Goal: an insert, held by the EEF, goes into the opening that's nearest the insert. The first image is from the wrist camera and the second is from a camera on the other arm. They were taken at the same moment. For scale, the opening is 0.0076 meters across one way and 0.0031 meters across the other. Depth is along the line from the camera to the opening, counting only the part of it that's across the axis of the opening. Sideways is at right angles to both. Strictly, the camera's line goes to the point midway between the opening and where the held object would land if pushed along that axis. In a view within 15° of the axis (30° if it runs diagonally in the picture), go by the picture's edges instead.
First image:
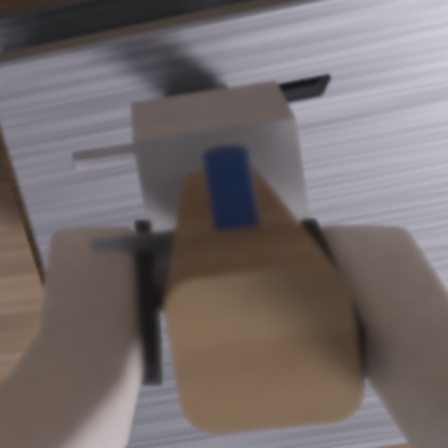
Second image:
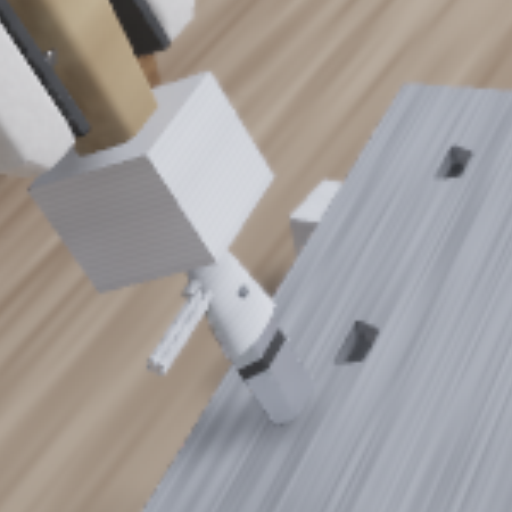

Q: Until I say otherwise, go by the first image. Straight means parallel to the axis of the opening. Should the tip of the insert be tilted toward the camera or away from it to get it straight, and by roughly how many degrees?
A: Toward the camera, 22°
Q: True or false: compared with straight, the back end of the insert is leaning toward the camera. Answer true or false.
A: true
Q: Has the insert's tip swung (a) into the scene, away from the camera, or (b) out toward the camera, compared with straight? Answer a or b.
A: a
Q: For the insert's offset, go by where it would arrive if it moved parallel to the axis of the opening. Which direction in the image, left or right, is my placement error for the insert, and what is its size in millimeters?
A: Left, 10.7 mm
